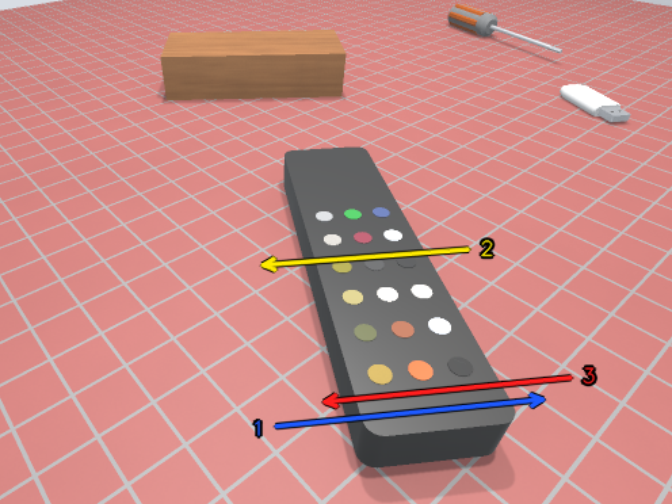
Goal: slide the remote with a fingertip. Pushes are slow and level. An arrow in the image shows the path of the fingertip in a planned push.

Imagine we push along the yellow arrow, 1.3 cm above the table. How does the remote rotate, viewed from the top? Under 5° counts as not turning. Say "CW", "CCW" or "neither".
CW
